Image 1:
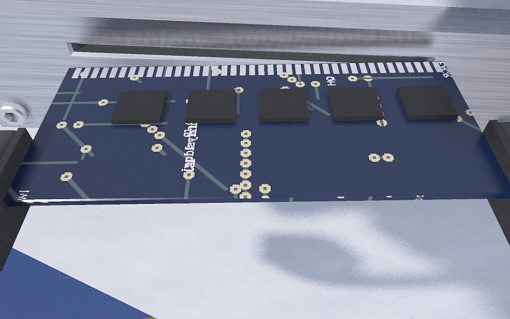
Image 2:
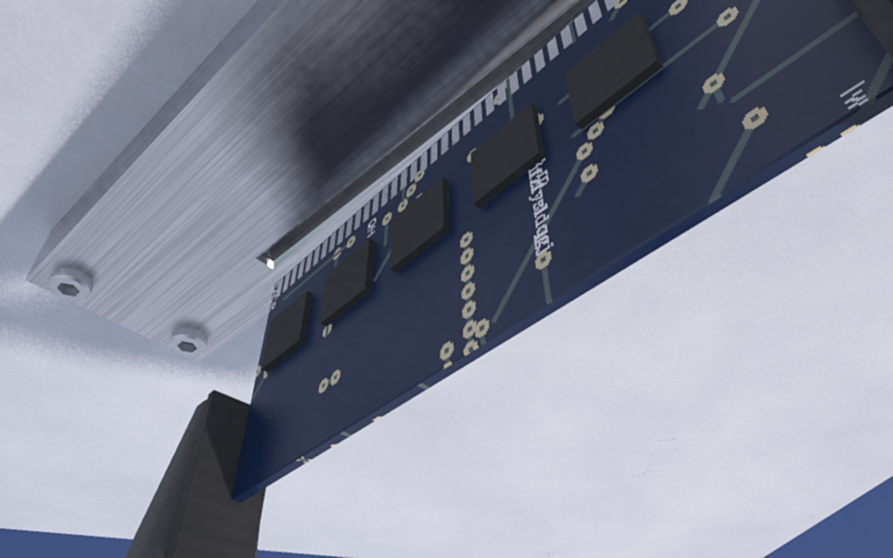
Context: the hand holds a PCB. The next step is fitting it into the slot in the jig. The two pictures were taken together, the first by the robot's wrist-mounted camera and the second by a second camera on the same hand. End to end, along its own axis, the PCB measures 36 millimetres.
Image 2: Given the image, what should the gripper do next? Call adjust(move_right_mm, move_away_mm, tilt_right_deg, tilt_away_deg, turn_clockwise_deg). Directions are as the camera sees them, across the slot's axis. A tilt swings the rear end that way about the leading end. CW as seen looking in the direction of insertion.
adjust(-0.1, 0.2, 0, 0, 4)
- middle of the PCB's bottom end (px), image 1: (255, 67)
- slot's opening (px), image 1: (256, 56)
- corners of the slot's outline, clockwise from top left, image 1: (76, 45), (430, 59), (427, 67), (78, 53)
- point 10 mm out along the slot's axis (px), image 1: (257, 84)
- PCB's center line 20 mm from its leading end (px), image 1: (256, 130)
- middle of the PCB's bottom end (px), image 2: (455, 130)
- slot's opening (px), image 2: (453, 113)
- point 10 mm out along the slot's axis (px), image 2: (454, 161)
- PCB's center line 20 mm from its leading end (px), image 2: (458, 241)
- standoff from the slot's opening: 4 mm
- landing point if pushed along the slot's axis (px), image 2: (454, 112)
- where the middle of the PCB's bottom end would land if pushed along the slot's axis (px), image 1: (255, 56)
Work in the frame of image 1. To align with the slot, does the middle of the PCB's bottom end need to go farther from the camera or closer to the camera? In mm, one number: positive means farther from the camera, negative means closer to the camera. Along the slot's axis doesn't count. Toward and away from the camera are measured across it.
0
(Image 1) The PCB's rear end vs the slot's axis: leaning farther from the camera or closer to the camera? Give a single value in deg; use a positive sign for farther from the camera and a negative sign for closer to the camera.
0
